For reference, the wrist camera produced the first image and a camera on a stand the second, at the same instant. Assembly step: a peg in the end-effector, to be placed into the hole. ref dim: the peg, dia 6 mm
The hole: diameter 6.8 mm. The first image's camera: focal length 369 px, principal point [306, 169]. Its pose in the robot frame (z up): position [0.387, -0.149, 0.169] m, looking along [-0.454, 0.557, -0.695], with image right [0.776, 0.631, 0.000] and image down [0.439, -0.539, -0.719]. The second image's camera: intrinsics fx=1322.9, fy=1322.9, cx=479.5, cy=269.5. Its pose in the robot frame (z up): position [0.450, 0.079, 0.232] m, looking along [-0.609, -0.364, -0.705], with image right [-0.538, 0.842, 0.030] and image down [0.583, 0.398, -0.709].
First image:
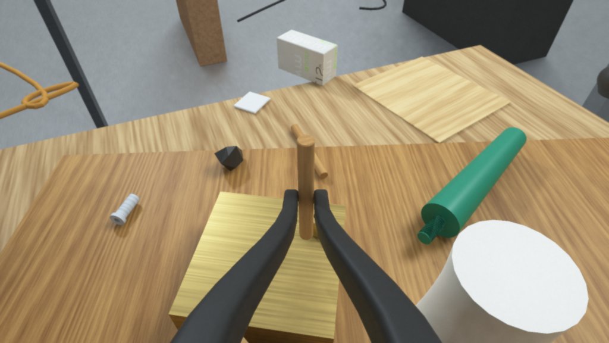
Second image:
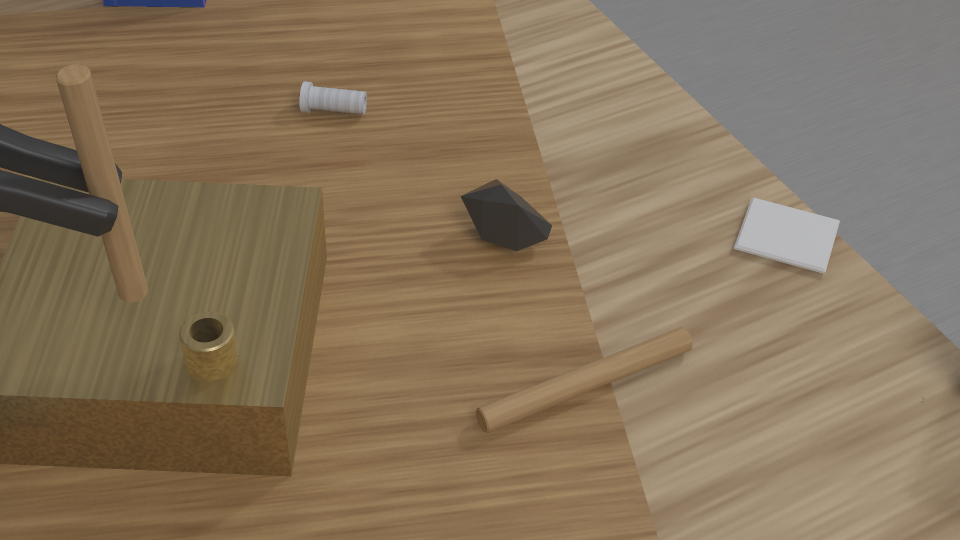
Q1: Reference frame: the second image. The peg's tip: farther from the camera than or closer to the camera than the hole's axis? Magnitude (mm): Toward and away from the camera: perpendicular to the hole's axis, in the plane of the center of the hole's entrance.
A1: farther, 9.4 mm

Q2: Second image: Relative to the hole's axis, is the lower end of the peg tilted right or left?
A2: right

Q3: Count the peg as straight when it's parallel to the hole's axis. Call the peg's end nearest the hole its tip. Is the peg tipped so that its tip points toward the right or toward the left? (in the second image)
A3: Its tip points toward the right.
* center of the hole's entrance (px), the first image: [320, 216]
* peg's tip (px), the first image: [306, 234]
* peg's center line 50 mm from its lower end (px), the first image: [305, 150]
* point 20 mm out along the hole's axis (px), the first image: [322, 186]
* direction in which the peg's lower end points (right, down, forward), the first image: [0.00, 0.69, 0.72]
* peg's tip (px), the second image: [133, 292]
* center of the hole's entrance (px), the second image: [206, 330]
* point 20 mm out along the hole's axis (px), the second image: [194, 259]
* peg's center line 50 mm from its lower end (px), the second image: [78, 95]
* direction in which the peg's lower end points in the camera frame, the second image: [0.01, 0.71, 0.71]
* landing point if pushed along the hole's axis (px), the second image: [137, 309]
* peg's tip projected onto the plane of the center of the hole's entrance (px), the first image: [306, 241]

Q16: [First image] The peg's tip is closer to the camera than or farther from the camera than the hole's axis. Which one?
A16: closer
